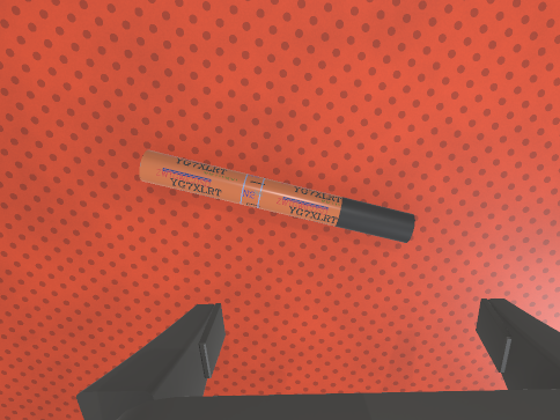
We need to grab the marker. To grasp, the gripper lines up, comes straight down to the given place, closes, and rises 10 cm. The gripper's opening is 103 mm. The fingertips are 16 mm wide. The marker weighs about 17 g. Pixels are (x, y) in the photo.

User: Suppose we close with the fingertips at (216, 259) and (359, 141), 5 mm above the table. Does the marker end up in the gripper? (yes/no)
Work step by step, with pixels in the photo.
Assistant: Way in: clear.
The fingers overlap it by 11 mm from their tips.
Width at the pads: 28 mm
Once gripped, the pads press on it head-on.
Weight: about 17 g
Center of mass: (283, 198), 4 mm horizontally from the middle of where it's gripped
The pads can hold that.
Answer: yes
